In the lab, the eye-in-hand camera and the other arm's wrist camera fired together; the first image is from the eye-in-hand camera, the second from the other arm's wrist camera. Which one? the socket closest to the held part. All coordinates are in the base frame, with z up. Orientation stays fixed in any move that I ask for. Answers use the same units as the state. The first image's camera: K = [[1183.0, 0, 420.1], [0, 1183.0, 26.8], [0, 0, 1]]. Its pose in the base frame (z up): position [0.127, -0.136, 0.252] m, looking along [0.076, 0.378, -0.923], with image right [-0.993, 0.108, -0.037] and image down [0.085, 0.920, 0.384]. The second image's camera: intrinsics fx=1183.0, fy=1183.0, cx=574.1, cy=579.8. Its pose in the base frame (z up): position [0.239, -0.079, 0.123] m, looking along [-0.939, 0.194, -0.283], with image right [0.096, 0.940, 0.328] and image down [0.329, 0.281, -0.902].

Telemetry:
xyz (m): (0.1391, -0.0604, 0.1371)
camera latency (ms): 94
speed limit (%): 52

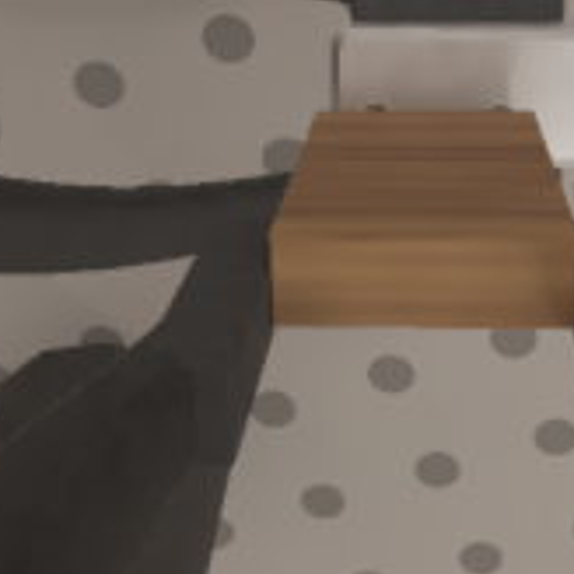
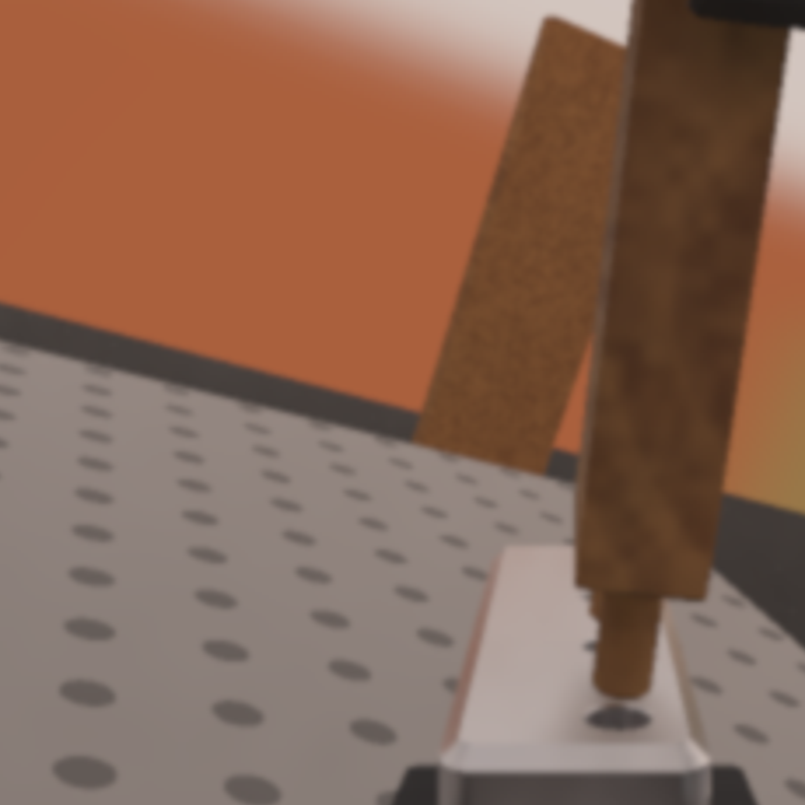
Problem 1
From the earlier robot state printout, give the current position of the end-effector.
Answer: (0.1391, -0.0604, 0.1371)
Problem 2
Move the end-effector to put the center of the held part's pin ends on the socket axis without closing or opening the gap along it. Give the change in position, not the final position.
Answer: (-0.0019, 0.0002, -0.0001)
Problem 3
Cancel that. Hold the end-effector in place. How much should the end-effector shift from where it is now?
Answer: (0.0000, 0.0000, 0.0000)
